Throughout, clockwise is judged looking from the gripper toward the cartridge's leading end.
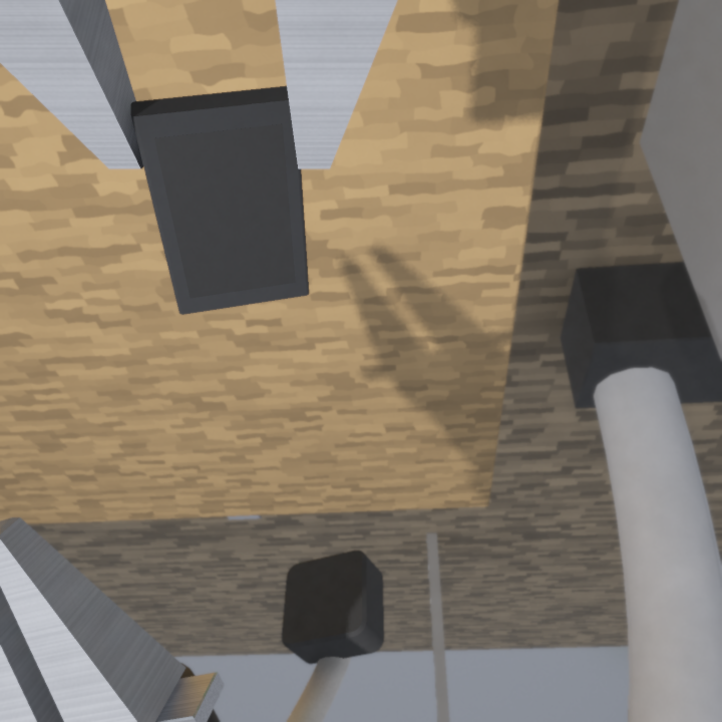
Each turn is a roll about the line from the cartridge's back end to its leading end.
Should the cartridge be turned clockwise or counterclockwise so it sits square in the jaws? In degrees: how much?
Clockwise, 14°
